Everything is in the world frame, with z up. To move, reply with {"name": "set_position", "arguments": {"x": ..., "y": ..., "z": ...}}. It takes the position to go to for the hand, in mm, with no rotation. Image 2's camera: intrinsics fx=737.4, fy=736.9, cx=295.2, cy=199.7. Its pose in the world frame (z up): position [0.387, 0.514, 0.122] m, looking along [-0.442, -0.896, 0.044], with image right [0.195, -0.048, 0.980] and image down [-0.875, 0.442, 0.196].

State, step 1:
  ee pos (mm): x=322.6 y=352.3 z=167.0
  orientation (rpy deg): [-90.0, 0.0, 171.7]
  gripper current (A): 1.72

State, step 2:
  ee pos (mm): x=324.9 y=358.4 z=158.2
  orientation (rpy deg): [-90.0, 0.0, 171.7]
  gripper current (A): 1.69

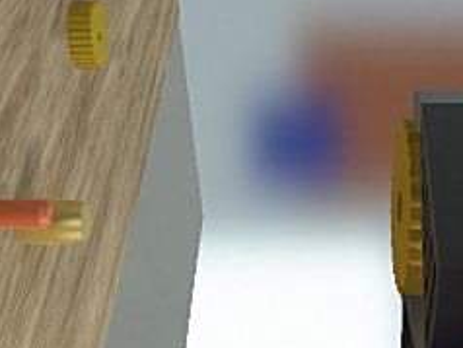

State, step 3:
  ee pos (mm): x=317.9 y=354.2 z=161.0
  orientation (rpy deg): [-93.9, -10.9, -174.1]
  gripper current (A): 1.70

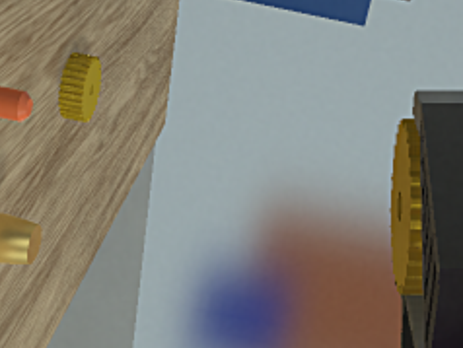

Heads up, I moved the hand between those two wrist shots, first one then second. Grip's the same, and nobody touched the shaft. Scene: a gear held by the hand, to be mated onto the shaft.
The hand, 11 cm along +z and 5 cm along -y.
{"name": "set_position", "arguments": {"x": 317.9, "y": 304.2, "z": 271.0}}

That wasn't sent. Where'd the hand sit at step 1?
x=322.6 y=352.3 z=167.0

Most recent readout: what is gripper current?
1.70 A
